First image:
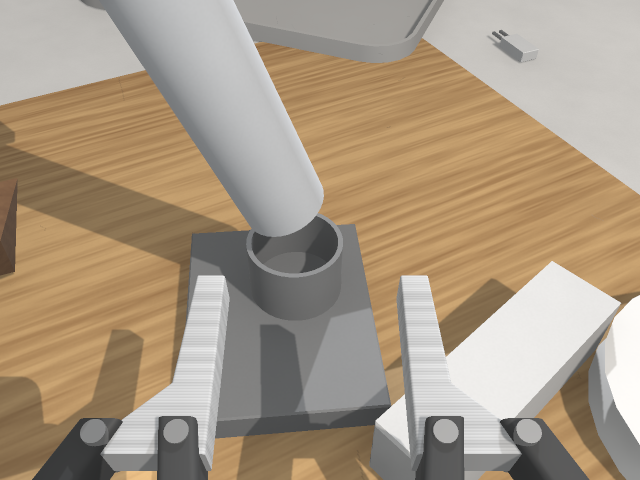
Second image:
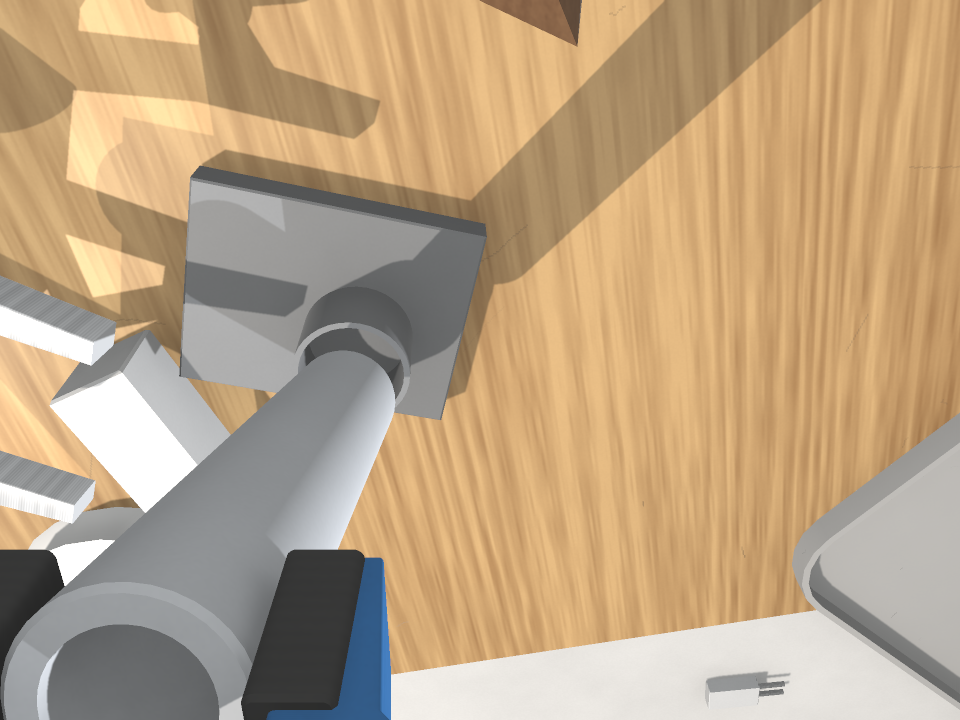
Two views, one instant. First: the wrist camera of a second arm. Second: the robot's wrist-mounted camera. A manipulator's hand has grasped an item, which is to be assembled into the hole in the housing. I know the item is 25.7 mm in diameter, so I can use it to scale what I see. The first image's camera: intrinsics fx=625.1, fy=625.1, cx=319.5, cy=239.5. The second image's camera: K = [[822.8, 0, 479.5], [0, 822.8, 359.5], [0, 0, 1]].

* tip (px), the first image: [284, 202]
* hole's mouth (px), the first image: [294, 241]
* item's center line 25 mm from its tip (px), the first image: [253, 148]
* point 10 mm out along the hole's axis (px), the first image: [294, 219]
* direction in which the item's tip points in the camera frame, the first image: [0.31, 0.57, 0.76]
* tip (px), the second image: [344, 400]
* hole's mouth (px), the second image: [351, 374]
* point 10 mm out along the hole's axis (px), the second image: [347, 394]
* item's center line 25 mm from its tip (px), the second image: [326, 426]
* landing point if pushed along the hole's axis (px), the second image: [351, 364]
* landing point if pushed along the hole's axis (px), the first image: [285, 242]

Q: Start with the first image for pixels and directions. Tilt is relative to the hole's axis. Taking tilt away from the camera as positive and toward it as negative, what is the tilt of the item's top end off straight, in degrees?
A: -8°

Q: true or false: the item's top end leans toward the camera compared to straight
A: true

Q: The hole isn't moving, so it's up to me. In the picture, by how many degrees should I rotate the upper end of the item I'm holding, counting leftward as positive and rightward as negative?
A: -19°

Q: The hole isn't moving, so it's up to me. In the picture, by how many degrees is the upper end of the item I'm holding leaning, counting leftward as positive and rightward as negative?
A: 19°

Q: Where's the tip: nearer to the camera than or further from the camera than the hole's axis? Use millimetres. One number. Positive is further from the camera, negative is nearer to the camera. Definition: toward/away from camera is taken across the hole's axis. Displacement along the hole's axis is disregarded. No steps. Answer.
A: -0.6

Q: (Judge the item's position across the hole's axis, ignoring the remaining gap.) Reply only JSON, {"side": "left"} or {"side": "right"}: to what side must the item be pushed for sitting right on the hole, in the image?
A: {"side": "right"}

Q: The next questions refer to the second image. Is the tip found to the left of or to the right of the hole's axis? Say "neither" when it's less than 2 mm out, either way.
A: neither

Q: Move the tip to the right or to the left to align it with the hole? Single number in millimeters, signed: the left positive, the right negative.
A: -0.5

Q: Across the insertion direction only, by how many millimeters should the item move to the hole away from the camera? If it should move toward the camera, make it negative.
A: +2.9 mm
